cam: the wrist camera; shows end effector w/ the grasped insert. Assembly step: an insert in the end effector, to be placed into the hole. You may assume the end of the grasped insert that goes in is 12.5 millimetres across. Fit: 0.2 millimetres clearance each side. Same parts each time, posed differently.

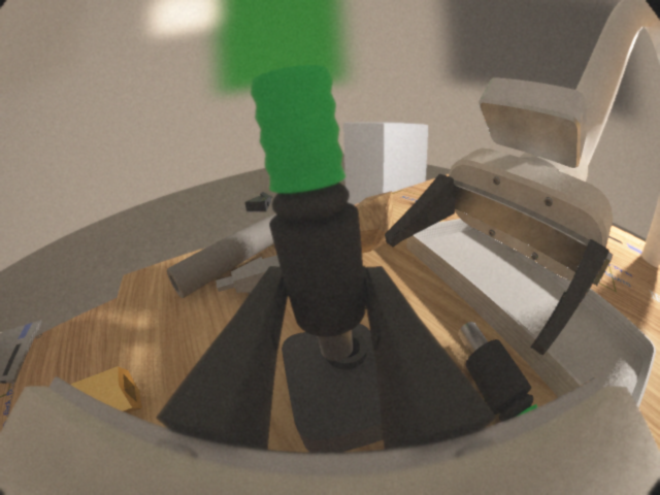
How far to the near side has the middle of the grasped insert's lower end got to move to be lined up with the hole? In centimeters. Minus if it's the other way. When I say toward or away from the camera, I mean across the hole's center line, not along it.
-1.01

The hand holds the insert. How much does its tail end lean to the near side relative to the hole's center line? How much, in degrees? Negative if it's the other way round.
0
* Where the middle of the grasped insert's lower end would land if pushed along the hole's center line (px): [337, 364]

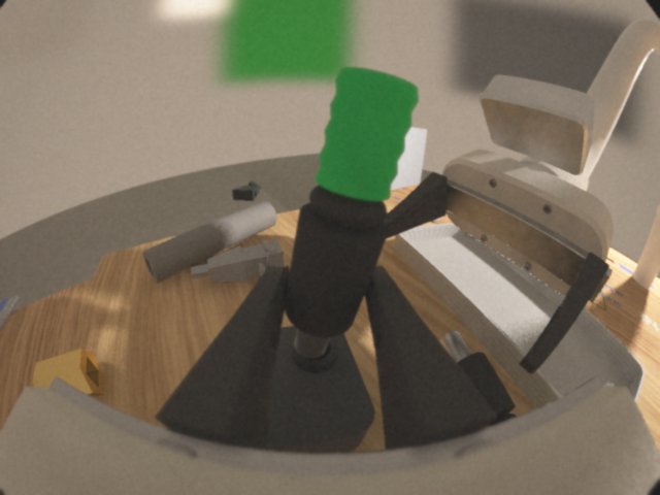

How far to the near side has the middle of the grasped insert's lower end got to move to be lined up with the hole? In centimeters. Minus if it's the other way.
-0.20

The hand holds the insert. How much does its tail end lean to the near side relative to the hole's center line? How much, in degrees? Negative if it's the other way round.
2
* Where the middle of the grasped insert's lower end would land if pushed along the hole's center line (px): [310, 351]

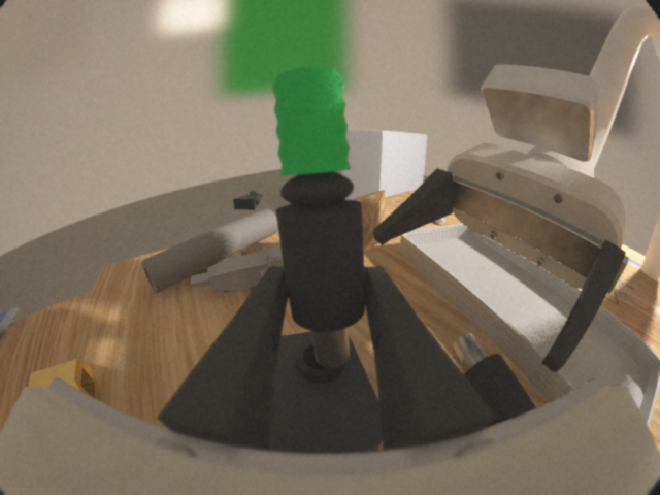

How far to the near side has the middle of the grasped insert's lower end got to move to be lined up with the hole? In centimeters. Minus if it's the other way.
-0.14

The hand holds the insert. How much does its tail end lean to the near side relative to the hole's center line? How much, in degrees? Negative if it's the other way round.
-9
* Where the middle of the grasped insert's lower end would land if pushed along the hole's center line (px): [332, 358]

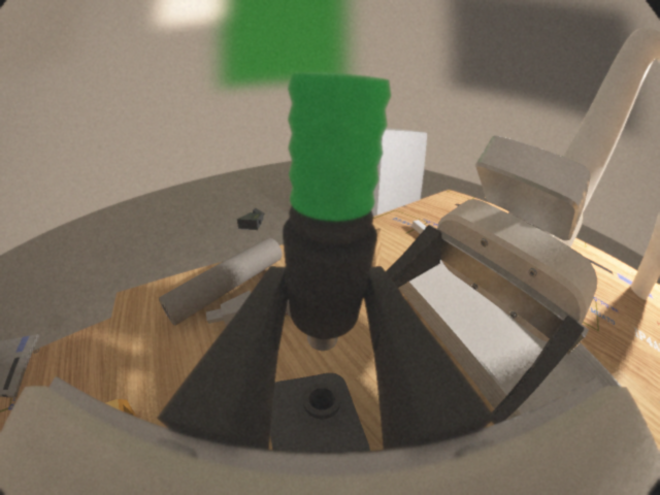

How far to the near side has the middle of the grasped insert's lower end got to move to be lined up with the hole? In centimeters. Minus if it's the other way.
0.85

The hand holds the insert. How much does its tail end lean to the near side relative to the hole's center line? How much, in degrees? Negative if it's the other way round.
12
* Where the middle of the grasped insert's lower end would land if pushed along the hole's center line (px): [323, 384]

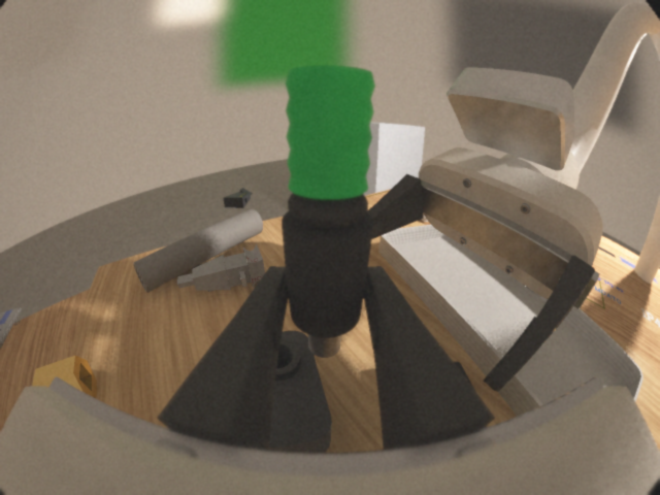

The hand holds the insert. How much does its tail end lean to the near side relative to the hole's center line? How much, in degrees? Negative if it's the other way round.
4
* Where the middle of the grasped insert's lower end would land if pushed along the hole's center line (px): [324, 356]
